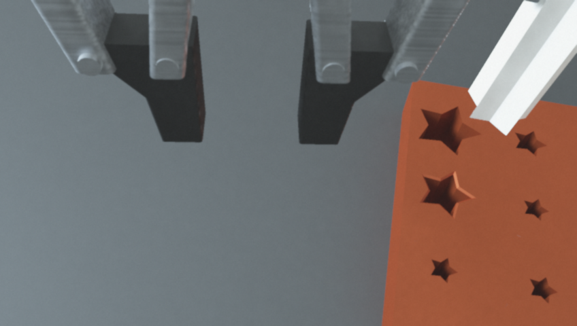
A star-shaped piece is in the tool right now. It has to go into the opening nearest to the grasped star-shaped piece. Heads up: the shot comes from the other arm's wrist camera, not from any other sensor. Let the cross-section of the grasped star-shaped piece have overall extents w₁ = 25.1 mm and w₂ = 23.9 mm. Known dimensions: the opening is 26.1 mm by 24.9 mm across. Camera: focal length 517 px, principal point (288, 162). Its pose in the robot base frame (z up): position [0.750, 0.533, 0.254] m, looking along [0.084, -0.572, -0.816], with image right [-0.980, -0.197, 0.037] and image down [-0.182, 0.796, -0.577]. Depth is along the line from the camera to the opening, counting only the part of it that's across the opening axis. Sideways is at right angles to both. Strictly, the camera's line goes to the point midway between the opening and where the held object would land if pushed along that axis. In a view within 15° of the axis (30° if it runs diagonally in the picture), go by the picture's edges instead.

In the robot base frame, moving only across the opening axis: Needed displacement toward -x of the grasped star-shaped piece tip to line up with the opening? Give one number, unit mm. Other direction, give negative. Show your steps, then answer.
Move to the right ≈ -1.6 mm, along [-0.93, 0.36, 0.00]
Move away from the viewer ≈ 0.6 mm, along [-0.36, -0.93, 0.00]
x: -1.6 × -0.93 + 0.6 × -0.36 = 1.3 mm
Answer: -1.3
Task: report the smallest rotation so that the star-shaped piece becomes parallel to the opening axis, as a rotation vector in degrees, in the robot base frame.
[-3, 6, 0]
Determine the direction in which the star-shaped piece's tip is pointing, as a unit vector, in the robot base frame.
[0.11, 0.05, -0.99]
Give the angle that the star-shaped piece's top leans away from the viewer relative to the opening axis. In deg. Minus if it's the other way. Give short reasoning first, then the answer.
If it were straight, the star-shaped piece would be seen about 46° from end-on
It's seen about 52° from end-on
Its top leans 52 - 46 = 6° away from the viewer, so its tip points toward the viewer
Answer: 6
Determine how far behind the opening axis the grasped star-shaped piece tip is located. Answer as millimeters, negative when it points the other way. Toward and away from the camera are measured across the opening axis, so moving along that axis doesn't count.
-0.6
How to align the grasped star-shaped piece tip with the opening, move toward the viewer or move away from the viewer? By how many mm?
away, 0.6 mm
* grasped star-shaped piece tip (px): (492, 112)
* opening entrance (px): (445, 192)
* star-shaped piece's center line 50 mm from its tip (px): (562, 12)
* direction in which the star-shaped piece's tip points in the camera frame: [-0.16, 0.59, 0.79]
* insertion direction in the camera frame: [-0.04, 0.58, 0.82]
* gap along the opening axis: 64.5 mm
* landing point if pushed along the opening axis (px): (447, 194)
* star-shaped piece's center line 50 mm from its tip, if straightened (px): (546, 13)
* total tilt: 7°
